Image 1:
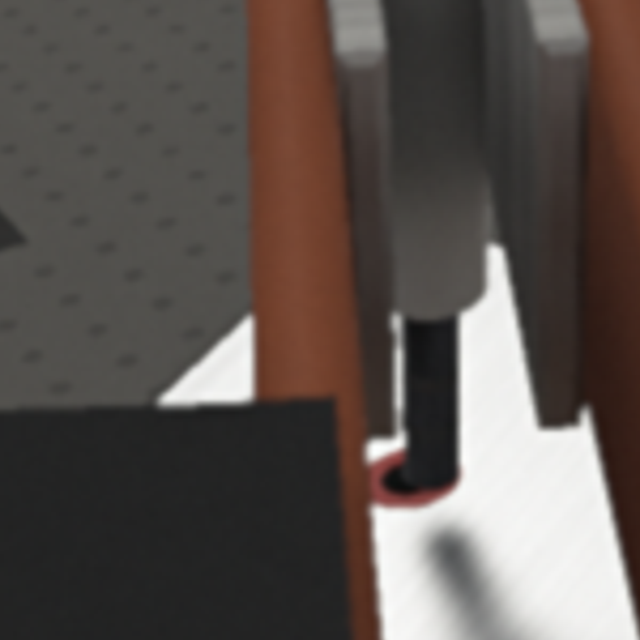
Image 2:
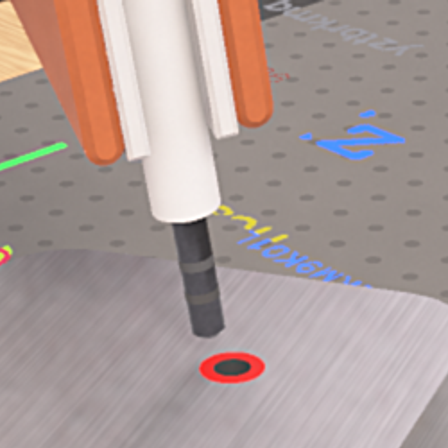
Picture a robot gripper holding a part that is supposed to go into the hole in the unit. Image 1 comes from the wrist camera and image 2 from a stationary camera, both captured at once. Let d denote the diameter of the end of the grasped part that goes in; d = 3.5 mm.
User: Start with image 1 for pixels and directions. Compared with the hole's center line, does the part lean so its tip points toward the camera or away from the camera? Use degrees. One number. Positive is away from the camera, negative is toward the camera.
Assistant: 1.2

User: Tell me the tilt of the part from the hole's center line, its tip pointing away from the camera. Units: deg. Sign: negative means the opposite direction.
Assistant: 1.2

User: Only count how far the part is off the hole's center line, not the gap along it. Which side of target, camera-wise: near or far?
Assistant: Near.

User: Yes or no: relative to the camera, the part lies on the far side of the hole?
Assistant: No

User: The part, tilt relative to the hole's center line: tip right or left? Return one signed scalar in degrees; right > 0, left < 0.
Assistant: -6.9

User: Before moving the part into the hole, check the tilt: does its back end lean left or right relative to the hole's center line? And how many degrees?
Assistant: right, 6.9°

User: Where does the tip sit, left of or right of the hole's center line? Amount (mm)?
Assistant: right, 1 mm

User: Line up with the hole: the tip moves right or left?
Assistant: left
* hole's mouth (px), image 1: [410, 478]
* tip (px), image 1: [432, 479]
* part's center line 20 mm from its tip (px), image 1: [427, 197]
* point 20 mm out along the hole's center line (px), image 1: [361, 206]
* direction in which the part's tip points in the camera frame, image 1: [0.05, 0.94, 0.33]
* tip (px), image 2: [209, 332]
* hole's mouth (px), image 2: [232, 367]
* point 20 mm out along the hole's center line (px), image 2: [225, 181]
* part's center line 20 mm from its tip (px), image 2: [176, 149]
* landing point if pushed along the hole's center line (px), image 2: [210, 353]
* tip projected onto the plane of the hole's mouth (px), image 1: [437, 509]

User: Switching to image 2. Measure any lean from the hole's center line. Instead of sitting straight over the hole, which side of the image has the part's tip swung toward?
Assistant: Right

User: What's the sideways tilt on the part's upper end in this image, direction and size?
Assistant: Left, 7.0°
